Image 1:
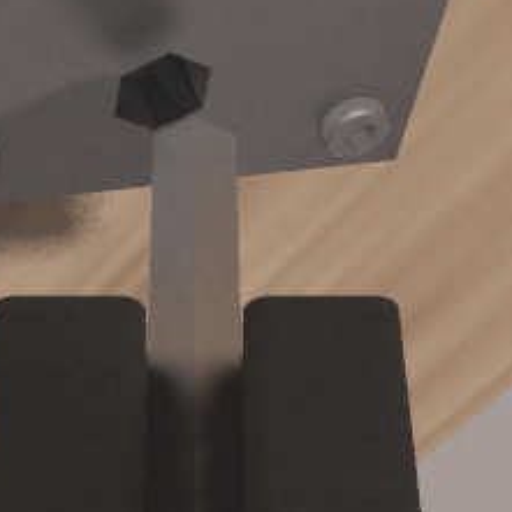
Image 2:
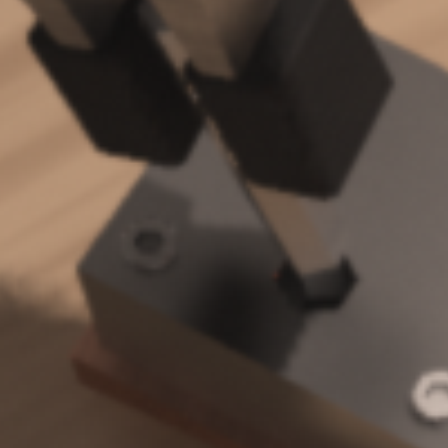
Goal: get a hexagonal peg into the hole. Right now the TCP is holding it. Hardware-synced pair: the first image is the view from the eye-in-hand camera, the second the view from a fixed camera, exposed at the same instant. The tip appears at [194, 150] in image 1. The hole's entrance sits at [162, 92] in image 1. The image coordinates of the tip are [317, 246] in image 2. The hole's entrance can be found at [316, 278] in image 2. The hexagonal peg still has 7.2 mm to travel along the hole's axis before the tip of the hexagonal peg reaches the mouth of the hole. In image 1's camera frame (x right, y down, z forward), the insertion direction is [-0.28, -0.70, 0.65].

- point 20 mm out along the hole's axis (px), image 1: [236, 278]
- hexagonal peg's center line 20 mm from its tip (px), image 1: [194, 348]
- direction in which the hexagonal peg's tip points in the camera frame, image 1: [0.00, -0.69, 0.72]
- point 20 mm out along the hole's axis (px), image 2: [299, 192]
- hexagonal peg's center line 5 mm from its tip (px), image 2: [300, 218]
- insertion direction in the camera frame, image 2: [-0.11, 0.37, 0.92]
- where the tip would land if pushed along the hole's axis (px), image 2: [323, 276]
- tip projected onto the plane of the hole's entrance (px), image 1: [169, 87]

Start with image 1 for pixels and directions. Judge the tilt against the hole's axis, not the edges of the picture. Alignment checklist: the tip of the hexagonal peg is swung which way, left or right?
right

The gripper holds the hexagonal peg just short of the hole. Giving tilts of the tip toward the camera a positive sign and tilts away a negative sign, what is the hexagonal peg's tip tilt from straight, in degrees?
-8°

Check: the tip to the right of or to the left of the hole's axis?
right

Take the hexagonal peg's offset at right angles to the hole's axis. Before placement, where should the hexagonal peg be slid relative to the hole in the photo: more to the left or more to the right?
It should be slid more to the left.

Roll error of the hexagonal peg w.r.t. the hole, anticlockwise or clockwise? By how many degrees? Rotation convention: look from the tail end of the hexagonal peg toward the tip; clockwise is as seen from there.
9° anticlockwise

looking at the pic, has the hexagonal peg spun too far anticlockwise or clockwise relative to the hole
anticlockwise
